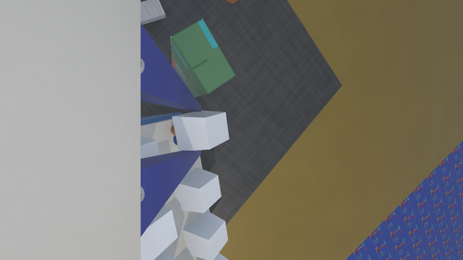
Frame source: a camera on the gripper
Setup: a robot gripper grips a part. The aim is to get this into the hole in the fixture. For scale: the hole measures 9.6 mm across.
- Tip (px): (174, 129)
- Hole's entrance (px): (179, 138)
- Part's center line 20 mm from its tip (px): (194, 129)
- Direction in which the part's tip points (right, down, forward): [-0.84, 0.00, 0.54]
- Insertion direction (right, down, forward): [-0.84, 0.00, 0.55]
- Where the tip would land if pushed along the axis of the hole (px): (174, 129)
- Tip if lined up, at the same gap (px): (179, 138)
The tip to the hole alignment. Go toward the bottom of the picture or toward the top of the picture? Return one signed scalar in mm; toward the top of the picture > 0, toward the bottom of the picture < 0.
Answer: -6.6
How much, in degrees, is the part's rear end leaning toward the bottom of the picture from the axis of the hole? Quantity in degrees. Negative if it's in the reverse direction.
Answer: 0
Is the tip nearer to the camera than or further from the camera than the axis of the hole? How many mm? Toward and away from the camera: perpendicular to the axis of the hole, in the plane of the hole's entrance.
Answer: Nearer, 4.4 mm
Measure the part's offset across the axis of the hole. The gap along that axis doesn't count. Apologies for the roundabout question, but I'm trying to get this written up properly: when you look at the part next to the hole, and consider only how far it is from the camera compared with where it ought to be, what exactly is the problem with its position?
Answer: It's too close to the camera
